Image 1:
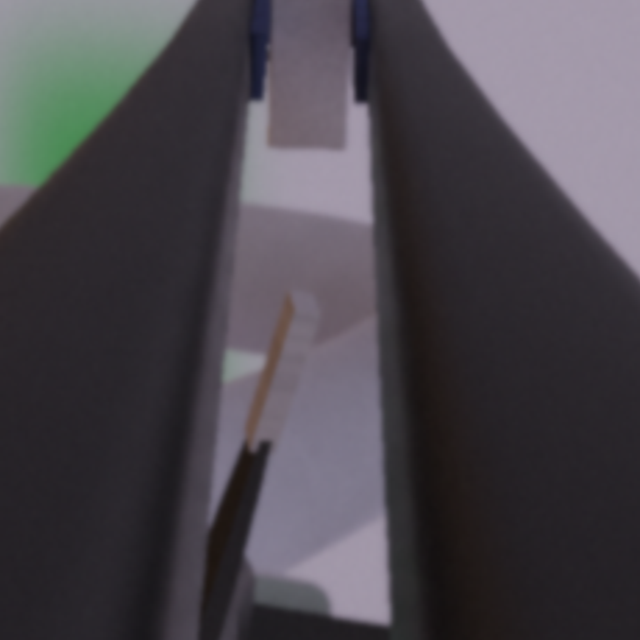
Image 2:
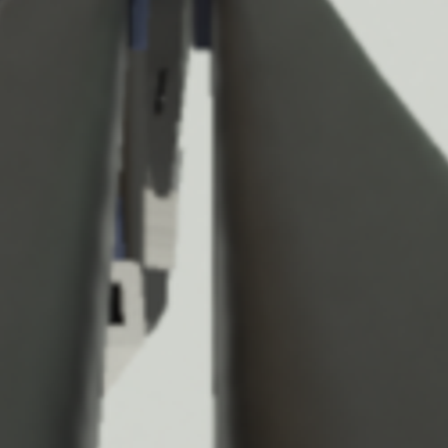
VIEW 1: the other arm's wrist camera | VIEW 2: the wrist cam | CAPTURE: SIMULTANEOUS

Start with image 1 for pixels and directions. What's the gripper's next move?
Swing the grasped part's back end 15 degrees right, pivoting on its tip. Turn it 11 degrees counterclockwise, as seen from its back end. Shift the grasped part 2.3 mm closer to the camera. Then guide it straight in.
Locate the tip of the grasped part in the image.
(304, 301)
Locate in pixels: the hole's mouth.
(307, 130)
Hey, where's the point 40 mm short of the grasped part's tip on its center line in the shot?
(206, 605)
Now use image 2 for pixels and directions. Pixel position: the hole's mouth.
(106, 303)
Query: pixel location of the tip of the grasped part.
(162, 248)
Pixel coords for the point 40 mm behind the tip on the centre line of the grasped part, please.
(168, 46)
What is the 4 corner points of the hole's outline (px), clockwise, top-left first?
(89, 282), (120, 282), (123, 324), (92, 324)
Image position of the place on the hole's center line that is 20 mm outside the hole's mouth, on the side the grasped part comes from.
(157, 227)
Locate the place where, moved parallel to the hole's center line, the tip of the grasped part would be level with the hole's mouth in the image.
(109, 324)
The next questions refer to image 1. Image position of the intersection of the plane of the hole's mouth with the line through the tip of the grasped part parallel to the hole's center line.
(309, 121)
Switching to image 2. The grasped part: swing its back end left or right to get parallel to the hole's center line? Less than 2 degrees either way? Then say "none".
right
